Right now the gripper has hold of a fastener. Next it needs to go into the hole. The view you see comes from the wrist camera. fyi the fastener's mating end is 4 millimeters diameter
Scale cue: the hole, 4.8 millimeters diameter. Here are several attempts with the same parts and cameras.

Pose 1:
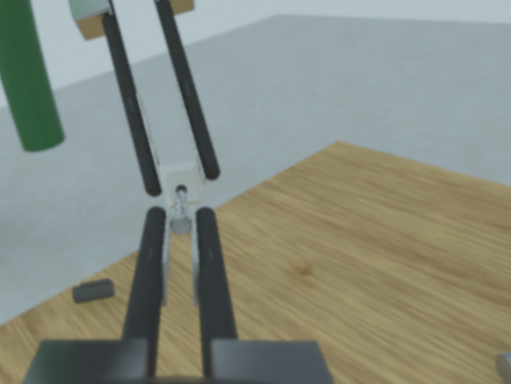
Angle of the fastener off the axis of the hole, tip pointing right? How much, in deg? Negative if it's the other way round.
0

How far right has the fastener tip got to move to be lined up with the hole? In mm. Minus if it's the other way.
0.0

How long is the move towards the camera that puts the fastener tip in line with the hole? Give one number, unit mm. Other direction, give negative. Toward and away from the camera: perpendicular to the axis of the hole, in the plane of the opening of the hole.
0.0

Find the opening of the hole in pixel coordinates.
(181, 190)

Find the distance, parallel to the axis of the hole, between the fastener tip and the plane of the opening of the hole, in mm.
6.4 mm

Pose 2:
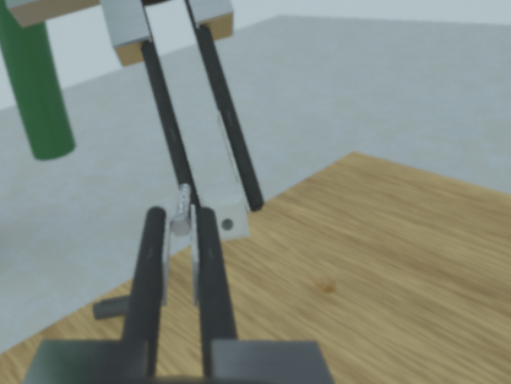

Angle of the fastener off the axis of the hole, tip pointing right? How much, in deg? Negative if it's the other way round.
4

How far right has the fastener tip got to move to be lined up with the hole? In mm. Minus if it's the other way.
13.5

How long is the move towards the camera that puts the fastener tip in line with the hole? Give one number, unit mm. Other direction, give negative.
-16.3

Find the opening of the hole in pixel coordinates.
(227, 224)

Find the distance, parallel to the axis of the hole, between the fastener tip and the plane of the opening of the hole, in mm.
0.4 mm

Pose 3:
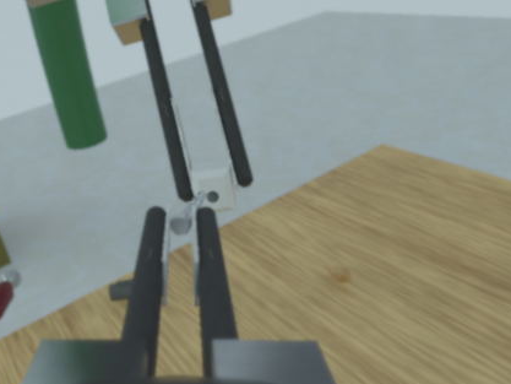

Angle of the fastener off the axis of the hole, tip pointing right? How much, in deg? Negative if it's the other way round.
10

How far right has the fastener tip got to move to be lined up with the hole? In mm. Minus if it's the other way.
3.9

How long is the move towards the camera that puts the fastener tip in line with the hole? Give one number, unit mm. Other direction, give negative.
-2.5

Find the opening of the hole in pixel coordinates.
(212, 197)

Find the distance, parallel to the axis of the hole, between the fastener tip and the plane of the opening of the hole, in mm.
7.4 mm

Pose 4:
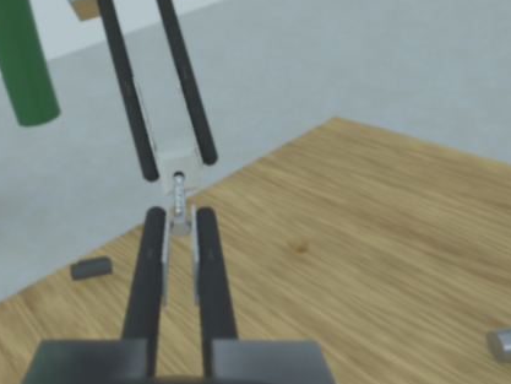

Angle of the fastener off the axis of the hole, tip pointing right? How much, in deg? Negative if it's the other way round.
-1

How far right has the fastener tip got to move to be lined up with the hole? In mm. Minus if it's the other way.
0.2

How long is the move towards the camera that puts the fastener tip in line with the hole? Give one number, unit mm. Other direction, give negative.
-1.4

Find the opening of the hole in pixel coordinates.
(178, 176)

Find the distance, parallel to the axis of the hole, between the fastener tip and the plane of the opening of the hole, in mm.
7.7 mm

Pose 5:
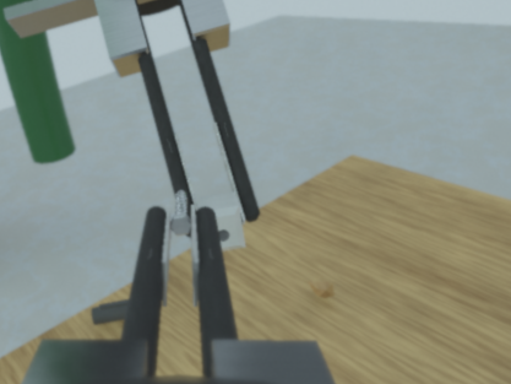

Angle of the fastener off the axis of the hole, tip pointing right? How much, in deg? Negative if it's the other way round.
0

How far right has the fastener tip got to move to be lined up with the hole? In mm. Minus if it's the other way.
13.9

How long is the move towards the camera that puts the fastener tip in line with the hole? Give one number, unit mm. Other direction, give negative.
-17.8

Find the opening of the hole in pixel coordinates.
(223, 235)

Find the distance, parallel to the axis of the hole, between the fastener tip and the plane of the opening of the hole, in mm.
1.2 mm
